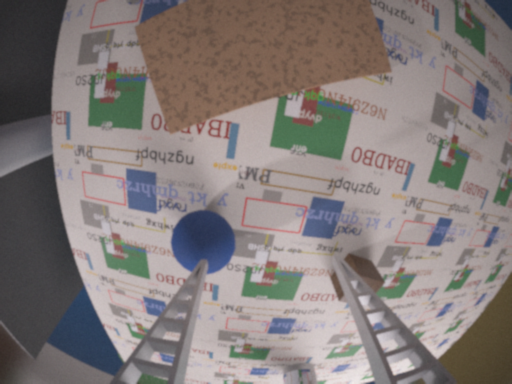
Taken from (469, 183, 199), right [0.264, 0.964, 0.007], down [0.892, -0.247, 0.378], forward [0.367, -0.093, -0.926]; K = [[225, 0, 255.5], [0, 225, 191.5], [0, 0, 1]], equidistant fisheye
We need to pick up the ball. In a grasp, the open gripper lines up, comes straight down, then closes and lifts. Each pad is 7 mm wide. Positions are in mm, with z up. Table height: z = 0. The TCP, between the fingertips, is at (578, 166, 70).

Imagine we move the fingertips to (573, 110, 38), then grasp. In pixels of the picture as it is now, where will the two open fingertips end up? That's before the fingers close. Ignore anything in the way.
(158, 245) and (259, 246)

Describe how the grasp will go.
It's held firmly, and lifts cleanly.
